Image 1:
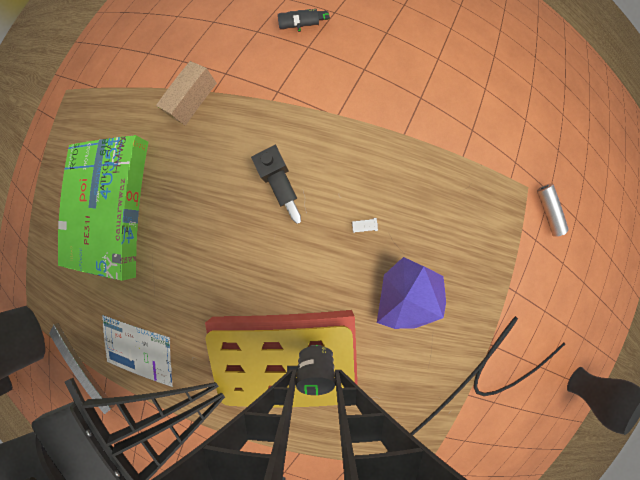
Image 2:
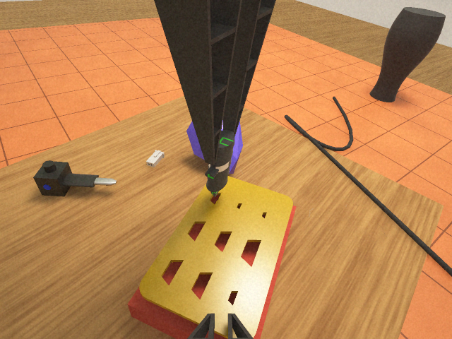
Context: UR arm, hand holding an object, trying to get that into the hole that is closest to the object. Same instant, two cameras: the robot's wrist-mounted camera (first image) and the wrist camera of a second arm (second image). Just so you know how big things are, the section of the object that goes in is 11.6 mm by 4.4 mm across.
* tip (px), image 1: (315, 347)
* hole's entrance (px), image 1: (316, 344)
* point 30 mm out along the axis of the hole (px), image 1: (315, 363)
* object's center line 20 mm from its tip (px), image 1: (315, 361)
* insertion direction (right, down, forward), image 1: [0.00, -0.02, 1.00]
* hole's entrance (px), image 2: (215, 197)
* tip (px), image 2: (215, 192)
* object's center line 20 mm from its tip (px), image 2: (218, 171)
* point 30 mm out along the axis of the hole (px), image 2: (217, 165)
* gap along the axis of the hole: 5.2 mm
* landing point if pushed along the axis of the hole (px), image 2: (215, 197)
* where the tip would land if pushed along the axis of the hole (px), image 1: (316, 344)

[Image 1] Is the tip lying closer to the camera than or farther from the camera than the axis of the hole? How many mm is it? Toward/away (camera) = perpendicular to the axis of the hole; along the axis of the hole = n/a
0.0 mm

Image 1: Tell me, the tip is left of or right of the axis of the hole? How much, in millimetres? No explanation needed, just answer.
0.0 mm

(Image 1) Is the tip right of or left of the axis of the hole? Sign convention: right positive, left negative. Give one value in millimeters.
0.0

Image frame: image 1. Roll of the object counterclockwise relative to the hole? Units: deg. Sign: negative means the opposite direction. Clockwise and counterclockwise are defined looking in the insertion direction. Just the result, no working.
-2

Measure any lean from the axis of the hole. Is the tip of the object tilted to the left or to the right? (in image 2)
The tip is tilted to the left.

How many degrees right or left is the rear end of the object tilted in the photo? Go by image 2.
2° right.
